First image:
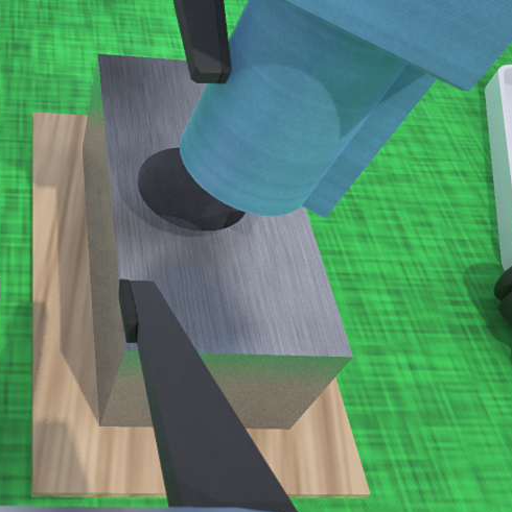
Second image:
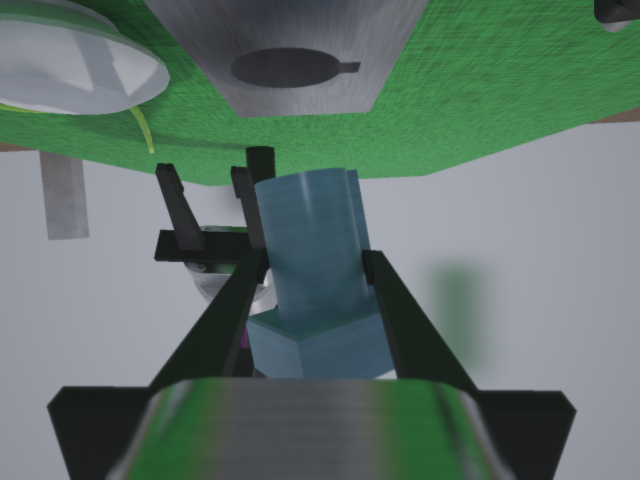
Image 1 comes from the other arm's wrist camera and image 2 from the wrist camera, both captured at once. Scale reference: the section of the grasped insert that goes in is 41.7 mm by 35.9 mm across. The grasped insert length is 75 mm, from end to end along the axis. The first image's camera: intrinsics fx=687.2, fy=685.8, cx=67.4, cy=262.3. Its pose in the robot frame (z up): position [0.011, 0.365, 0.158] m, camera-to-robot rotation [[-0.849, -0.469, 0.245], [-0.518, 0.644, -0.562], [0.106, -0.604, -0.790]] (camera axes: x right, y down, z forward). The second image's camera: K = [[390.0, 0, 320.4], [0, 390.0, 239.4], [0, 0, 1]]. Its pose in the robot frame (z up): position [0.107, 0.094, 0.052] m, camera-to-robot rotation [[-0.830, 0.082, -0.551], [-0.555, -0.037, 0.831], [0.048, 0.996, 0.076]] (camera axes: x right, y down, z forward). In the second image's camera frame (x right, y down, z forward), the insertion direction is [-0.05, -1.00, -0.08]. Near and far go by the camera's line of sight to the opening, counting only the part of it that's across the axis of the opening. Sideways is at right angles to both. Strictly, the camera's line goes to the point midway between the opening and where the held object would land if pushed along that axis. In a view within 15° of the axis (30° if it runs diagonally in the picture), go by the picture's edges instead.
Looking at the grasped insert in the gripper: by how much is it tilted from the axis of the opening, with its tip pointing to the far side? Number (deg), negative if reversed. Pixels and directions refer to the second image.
+1
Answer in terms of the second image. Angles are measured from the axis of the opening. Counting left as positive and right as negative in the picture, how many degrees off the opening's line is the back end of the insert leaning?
-8°
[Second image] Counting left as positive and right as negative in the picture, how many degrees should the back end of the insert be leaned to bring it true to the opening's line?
8°
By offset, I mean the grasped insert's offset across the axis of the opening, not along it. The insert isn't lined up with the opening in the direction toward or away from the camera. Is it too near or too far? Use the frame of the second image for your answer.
Too far
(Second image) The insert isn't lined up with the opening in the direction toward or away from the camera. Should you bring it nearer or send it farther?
Nearer
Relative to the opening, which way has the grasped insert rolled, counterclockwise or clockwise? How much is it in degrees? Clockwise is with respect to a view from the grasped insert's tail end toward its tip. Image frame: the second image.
clockwise, 29 deg
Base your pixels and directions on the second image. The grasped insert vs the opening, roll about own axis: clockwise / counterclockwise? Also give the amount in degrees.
clockwise, 29 deg
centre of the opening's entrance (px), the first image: [193, 187]
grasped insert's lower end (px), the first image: [245, 163]
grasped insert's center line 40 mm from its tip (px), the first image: [326, 30]
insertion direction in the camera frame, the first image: [-0.11, 0.60, 0.79]
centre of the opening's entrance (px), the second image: [286, 70]
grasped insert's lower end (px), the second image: [300, 177]
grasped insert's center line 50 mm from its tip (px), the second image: [323, 302]
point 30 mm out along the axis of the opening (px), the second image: [291, 164]
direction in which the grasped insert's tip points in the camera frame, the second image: [-0.18, -0.98, -0.06]
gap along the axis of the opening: 32.7 mm
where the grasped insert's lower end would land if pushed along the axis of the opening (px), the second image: [296, 91]
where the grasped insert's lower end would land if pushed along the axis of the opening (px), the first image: [210, 242]
